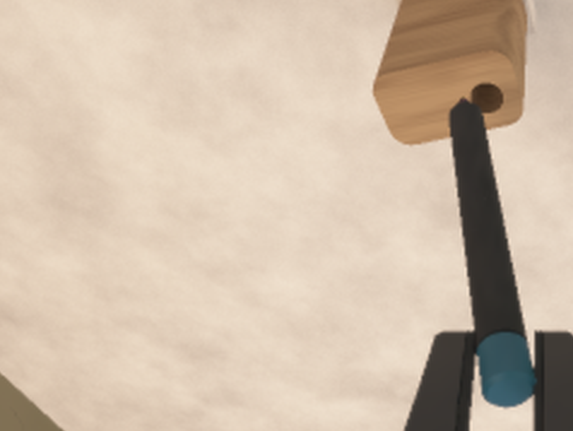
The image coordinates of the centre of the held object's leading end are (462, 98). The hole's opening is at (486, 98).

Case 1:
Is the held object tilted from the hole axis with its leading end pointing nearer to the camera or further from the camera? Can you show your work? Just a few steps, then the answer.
If it were straight, the held object would be seen about 30° from end-on
It's seen about 26° from end-on
Its back end leans 30 - 26 = 4° nearer to the camera, so its leading end points further from the camera
Answer: Further
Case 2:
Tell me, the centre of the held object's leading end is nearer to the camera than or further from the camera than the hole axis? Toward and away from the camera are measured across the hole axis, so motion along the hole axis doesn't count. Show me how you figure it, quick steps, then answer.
Leading end at (462, 98), hole at (486, 98)
Gap along the axis ≈ 10.3 mm
Pushed straight in, it lands at (465, 82)
Its miss has a component of 11.6 px nearer to the camera
Scale that way ≈ 2.64 px/mm
Offset = 11.6 / 2.64 = 4.4 mm
Answer: Nearer
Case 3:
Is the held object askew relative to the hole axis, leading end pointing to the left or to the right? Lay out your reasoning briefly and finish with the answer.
Leading end at (462, 98)
50 mm back along its center line: (476, 181)
If it were straight, that would be at (448, 190)
The difference has a component of 25.8 px to the right
At about 3.6 px/mm, that's 25.8 / 3.6 = 7.2 mm
Its back end leans asin(7.2 / 50) = 8° that way, so its leading end points to the left
Answer: Left
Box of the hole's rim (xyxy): [470, 82, 503, 113]
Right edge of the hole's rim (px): (503, 101)
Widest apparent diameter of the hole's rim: 34 px
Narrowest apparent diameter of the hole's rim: 30 px
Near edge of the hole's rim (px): (489, 82)
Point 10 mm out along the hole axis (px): (485, 113)
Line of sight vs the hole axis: 30 degrees
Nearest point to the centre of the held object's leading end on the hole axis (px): (485, 114)
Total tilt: 10 degrees
